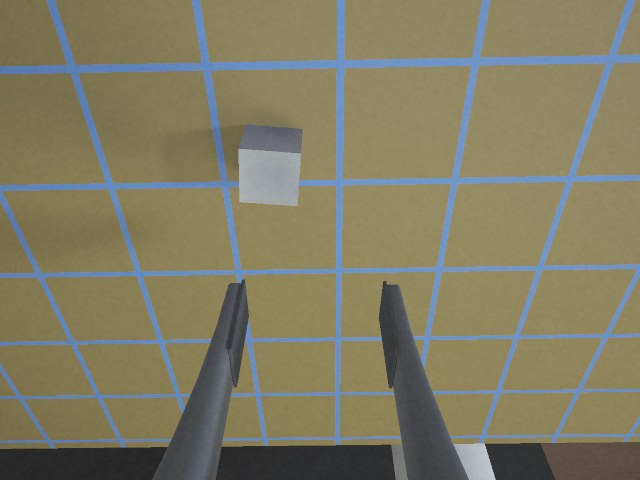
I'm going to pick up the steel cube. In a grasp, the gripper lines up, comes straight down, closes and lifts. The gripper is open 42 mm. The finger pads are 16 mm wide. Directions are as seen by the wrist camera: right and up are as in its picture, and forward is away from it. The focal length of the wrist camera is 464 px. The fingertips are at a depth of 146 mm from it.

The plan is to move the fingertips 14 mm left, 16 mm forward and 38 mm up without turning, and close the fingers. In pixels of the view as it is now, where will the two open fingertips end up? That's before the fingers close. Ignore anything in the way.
[213, 182] and [334, 183]

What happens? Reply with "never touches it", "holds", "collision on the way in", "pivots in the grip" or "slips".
never touches it

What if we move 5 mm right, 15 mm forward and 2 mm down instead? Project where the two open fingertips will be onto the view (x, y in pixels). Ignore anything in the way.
[269, 298] and [390, 299]

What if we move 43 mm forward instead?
[263, 285] and [367, 285]

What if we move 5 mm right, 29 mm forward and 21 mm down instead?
[272, 343] and [383, 344]

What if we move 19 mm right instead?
[307, 298] and [440, 299]
